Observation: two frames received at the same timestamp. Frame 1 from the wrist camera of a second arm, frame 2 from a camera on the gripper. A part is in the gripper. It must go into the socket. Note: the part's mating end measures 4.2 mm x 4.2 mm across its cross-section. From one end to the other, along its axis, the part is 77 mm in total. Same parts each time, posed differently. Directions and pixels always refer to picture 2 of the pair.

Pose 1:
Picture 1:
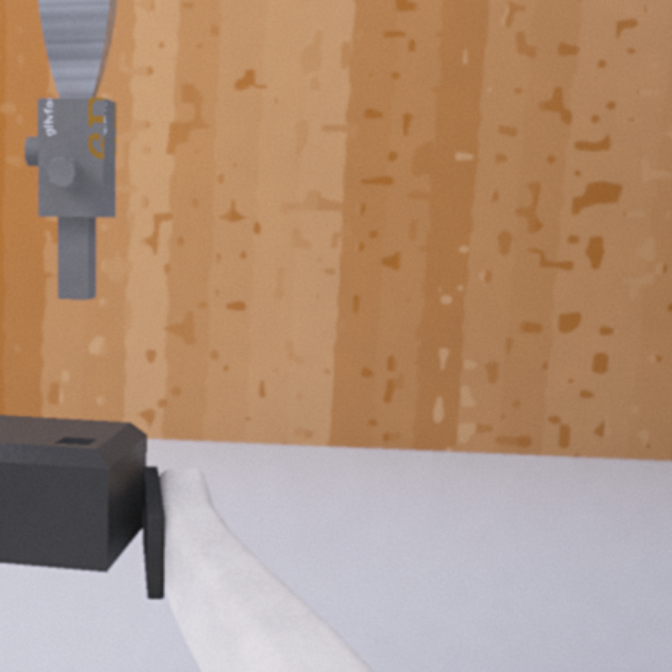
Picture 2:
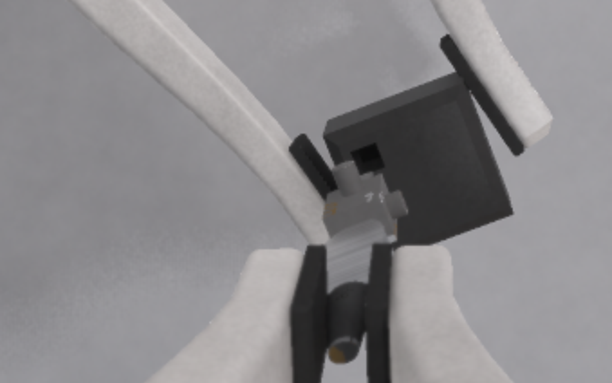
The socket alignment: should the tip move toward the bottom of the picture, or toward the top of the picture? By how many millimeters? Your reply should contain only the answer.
Up, 0.1 mm
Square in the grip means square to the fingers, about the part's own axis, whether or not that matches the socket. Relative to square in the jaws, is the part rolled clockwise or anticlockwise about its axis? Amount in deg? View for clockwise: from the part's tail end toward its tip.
Anticlockwise, 20°
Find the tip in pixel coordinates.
(364, 187)
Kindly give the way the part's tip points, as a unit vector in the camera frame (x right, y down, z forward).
[-0.01, -0.21, 0.98]

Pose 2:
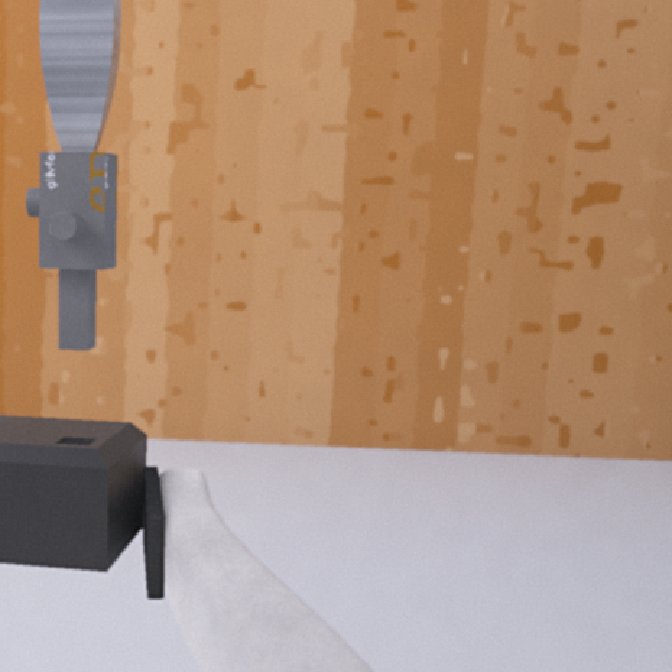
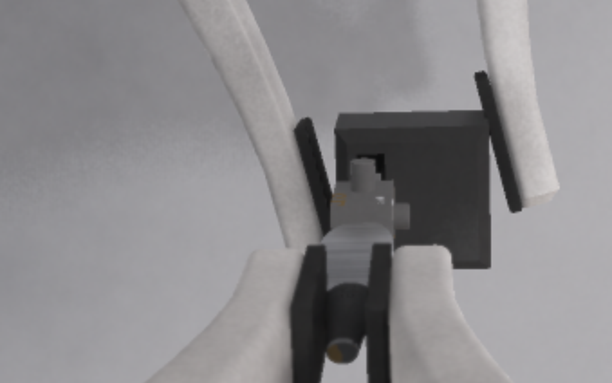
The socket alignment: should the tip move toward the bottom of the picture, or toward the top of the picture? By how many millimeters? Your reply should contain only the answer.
0.0 mm
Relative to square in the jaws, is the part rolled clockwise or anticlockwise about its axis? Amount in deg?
0°
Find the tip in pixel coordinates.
(368, 185)
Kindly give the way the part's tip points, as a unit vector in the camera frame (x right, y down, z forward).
[0.00, -0.21, 0.98]

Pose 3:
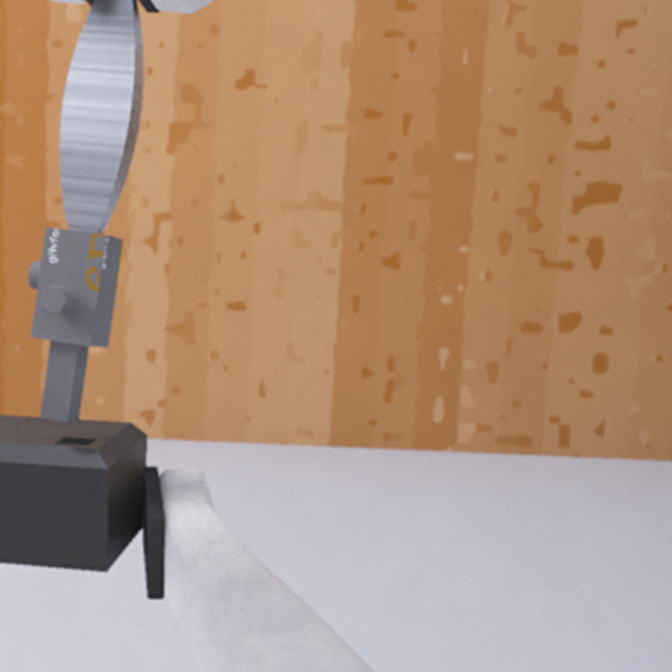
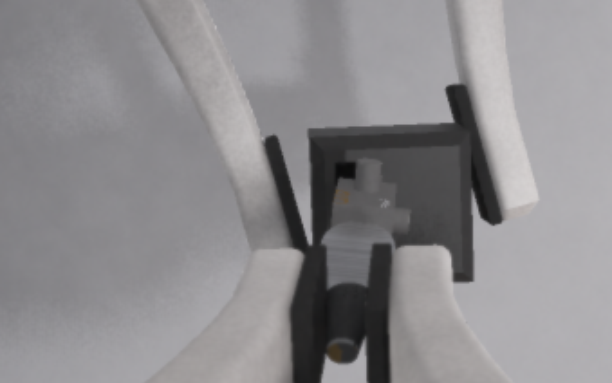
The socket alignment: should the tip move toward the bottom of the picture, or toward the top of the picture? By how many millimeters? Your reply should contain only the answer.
Up, 1.3 mm
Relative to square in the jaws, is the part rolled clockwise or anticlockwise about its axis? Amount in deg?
Clockwise, 7°
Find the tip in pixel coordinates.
(368, 185)
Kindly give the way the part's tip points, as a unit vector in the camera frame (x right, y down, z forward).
[0.00, -0.21, 0.98]

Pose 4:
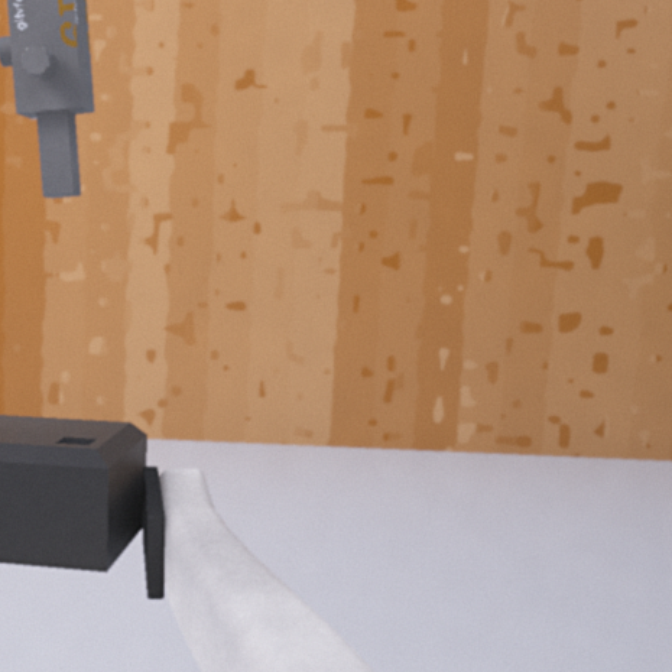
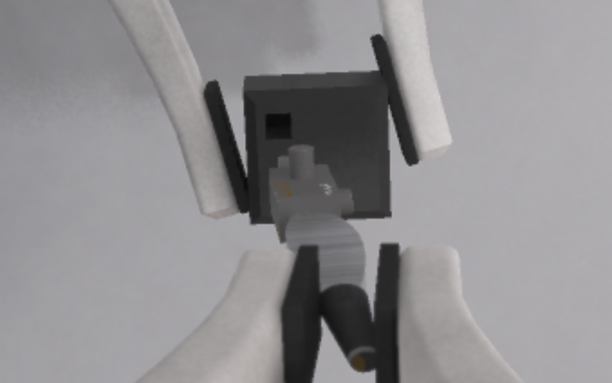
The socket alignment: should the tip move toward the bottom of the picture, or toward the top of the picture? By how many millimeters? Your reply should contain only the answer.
Down, 0.7 mm
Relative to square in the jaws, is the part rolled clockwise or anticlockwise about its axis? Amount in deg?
0°
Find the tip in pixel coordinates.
(291, 168)
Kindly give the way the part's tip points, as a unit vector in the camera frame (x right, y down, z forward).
[-0.19, -0.26, 0.95]
